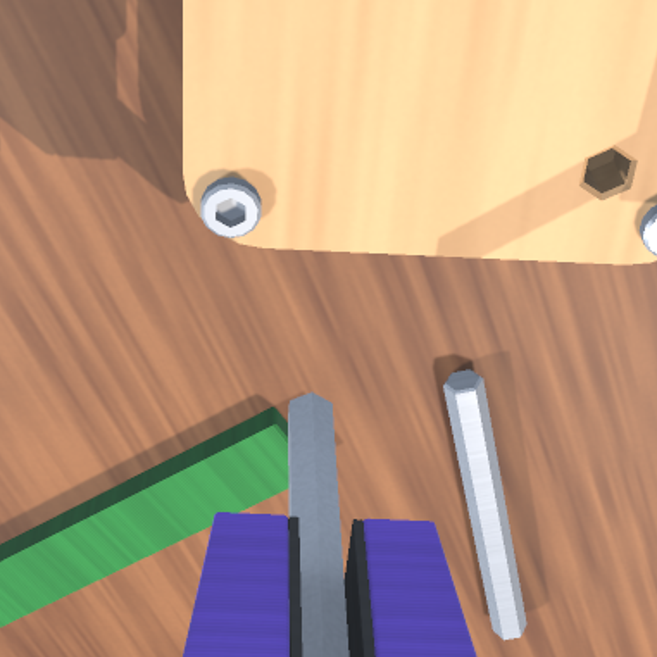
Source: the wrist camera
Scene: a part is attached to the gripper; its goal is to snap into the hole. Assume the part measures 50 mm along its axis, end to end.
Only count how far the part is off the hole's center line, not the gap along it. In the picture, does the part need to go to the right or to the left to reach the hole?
It needs to go to the right.
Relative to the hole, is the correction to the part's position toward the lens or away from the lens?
Toward the lens
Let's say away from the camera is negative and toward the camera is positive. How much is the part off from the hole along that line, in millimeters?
-10.3 mm
